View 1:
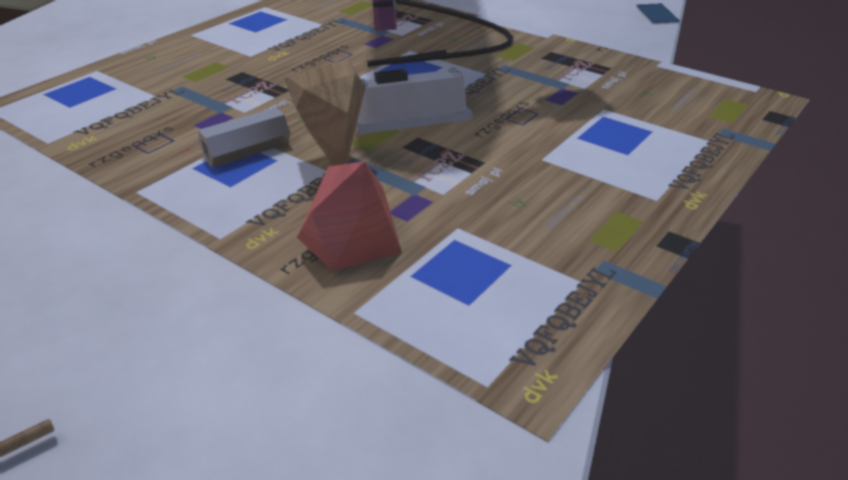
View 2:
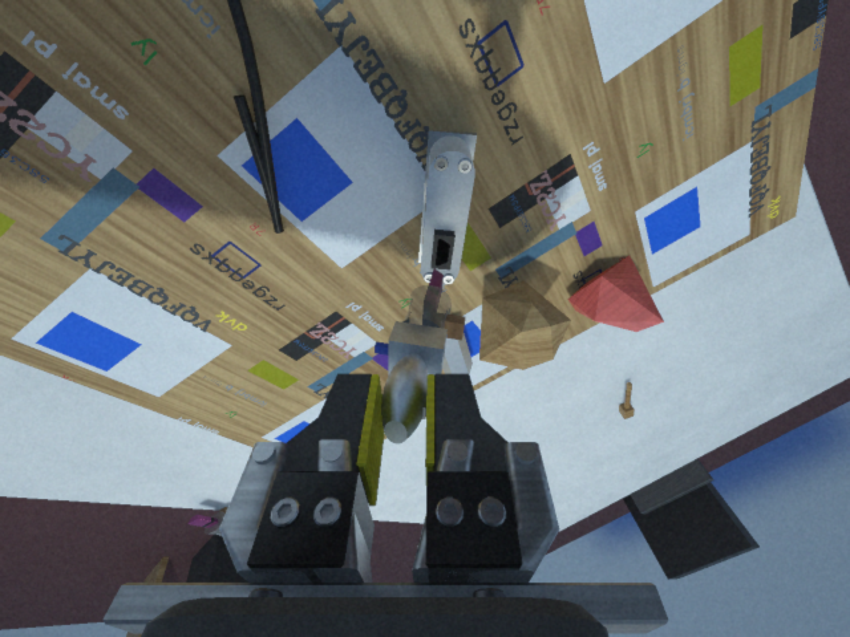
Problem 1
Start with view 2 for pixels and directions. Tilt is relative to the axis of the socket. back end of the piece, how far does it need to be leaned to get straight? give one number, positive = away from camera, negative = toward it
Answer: +4°
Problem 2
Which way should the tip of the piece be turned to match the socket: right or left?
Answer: Left
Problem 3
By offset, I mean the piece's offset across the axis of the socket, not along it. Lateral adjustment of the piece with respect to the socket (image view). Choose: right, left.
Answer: Right
